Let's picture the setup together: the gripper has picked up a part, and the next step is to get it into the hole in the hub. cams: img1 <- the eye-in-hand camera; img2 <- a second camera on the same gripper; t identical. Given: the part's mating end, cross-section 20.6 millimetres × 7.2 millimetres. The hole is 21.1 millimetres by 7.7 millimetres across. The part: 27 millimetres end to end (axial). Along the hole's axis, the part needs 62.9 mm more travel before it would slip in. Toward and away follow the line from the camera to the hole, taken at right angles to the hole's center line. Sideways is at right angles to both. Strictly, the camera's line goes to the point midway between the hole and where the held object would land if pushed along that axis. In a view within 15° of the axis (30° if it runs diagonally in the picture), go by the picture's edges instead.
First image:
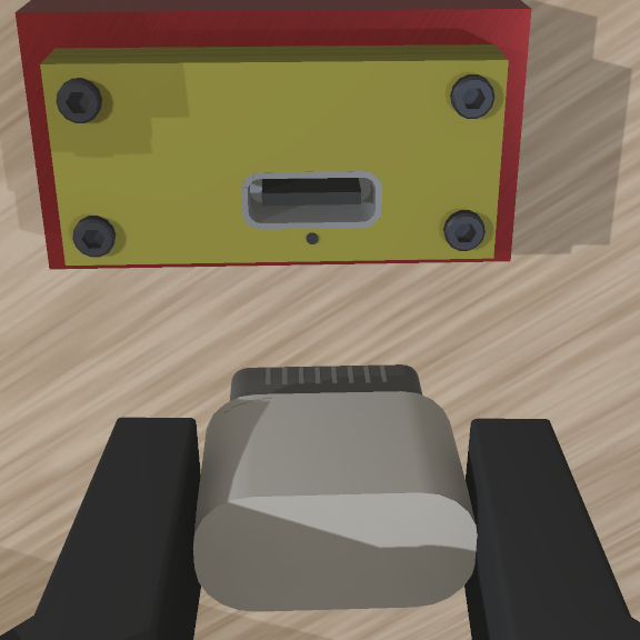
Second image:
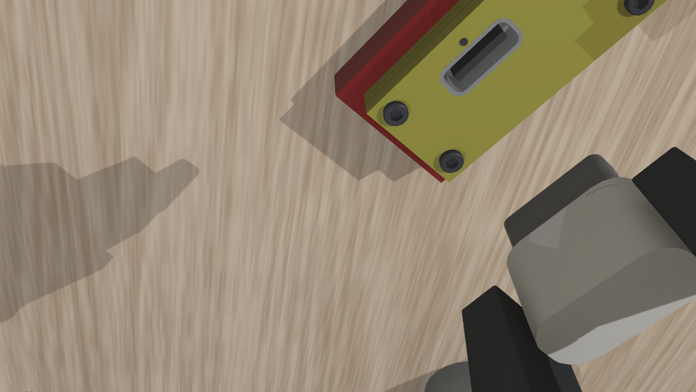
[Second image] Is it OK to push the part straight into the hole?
Yes. It's lined up and straight, so push it straight in.
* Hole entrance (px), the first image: (311, 200)
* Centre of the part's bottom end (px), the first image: (325, 393)
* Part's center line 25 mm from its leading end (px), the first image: (335, 536)
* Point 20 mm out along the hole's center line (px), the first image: (315, 246)
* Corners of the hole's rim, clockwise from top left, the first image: (247, 179), (375, 177), (375, 221), (248, 223)
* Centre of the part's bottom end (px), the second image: (557, 198)
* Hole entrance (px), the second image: (480, 58)
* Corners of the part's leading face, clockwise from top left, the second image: (499, 223), (594, 149), (618, 173), (523, 243)
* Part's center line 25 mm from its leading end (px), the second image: (611, 298)
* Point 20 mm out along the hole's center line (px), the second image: (499, 92)
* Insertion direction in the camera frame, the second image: [-0.04, -0.58, 0.82]
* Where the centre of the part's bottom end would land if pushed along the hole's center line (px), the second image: (481, 58)
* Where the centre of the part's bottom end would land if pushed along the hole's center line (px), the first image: (310, 200)
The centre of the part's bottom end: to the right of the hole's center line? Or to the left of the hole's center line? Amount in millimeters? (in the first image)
Left, 0.1 mm
